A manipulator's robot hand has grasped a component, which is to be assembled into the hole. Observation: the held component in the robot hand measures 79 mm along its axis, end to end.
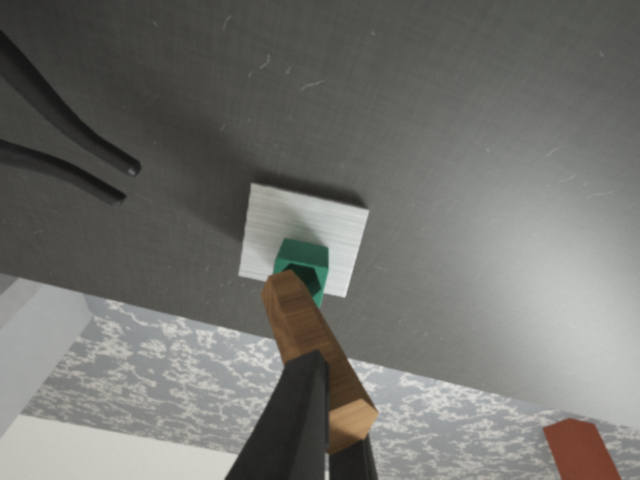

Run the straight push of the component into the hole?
No. Swing the component's tail end 21.5° left, pivoting on its tip. Twist it 18.6° clockwise, as seen from its tail end. Shift the component 7.3 mm right. Then guide it straight in.
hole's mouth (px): [298, 283]
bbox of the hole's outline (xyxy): [275, 263, 321, 303]
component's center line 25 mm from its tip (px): [295, 317]
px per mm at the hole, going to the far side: 1.6
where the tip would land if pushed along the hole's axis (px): [285, 280]
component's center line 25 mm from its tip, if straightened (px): [274, 316]
